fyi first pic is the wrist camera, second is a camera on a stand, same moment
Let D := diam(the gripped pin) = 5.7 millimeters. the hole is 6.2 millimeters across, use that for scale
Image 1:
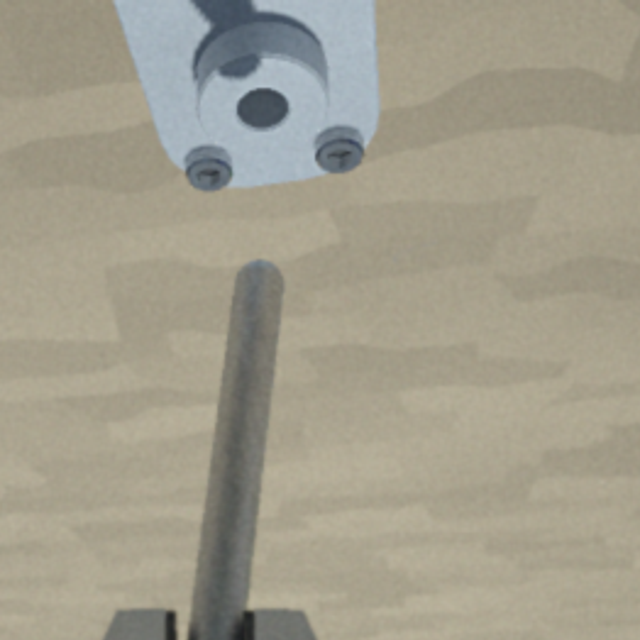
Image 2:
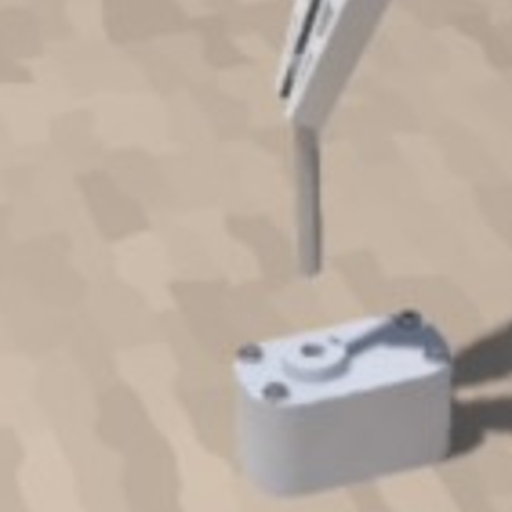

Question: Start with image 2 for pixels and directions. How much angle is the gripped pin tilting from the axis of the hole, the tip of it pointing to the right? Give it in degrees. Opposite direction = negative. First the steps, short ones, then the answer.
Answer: Tip at (310, 275)
30 mm back along its center line: (306, 160)
If it were straight, that would be at (309, 167)
The difference has a component of 2.4 px to the left
At about 4.3 px/mm, that's 2.4 / 4.3 = 0.6 mm
Its back end leans asin(0.6 / 30) = 1° that way, so its tip points to the right
So: 1
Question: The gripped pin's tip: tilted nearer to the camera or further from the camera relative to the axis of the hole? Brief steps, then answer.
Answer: If it were straight, the gripped pin would be seen about 57° from end-on
It's seen about 64° from end-on
Its back end leans 64 - 57 = 7° further from the camera, so its tip points nearer to the camera
So: nearer
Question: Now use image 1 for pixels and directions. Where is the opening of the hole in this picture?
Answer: (262, 110)
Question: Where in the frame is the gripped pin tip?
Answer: (261, 265)
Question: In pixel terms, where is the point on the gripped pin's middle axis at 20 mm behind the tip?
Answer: (242, 422)
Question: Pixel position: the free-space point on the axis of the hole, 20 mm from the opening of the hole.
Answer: (265, 251)
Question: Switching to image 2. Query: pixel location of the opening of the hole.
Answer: (313, 349)
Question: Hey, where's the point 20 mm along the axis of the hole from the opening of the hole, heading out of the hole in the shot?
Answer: (312, 281)
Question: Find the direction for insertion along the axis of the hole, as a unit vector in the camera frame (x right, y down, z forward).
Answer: [0.06, 0.79, 0.61]
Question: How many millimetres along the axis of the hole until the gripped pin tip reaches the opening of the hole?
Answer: 21.5 mm
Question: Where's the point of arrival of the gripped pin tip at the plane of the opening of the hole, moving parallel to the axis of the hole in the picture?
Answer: (311, 348)
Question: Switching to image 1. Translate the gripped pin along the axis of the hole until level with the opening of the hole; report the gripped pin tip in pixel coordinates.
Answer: (259, 113)
